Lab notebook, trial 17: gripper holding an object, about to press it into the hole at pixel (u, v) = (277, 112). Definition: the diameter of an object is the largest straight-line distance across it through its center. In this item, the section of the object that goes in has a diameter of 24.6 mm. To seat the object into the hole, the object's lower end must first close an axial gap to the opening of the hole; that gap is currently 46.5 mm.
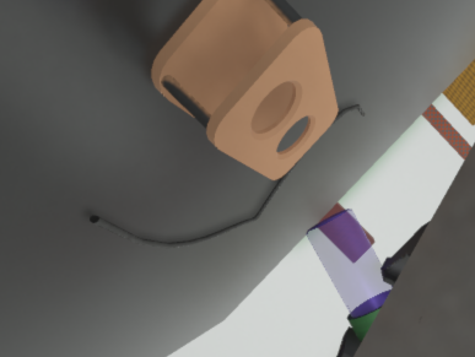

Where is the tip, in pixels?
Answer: [328, 220]
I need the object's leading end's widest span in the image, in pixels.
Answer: 47 px
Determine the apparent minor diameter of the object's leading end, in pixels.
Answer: 5 px
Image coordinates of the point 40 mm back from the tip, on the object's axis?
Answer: [368, 294]
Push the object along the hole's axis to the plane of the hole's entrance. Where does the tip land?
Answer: [254, 147]
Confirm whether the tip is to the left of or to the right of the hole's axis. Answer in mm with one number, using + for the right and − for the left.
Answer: -18
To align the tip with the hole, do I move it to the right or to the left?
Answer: right
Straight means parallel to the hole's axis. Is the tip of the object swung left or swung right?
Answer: It's swung right.
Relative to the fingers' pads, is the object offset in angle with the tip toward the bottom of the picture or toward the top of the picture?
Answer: up
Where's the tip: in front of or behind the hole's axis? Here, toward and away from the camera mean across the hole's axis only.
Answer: behind
